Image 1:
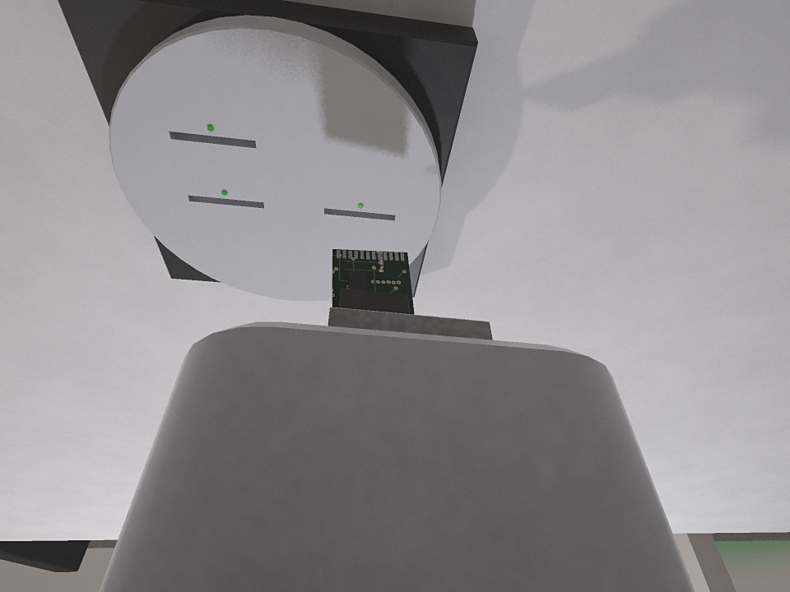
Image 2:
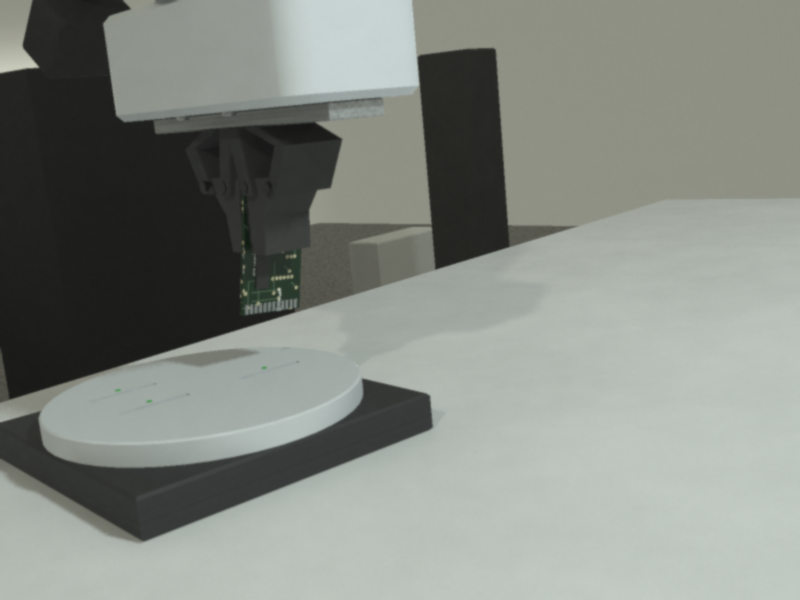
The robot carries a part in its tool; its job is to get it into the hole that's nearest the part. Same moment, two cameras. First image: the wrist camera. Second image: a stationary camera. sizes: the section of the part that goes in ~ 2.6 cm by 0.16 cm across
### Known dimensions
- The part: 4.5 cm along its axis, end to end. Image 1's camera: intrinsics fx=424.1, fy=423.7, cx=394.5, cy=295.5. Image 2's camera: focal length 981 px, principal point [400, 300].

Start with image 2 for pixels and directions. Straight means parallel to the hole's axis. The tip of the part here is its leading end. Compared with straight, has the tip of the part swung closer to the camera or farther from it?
farther
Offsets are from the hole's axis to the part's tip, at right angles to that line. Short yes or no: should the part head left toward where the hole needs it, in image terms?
Yes
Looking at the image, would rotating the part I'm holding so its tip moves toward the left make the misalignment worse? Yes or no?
Yes
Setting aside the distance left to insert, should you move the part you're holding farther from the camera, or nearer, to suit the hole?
Nearer
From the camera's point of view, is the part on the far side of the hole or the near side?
The far side
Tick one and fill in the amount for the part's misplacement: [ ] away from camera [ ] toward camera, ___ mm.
Away from camera, 4 mm
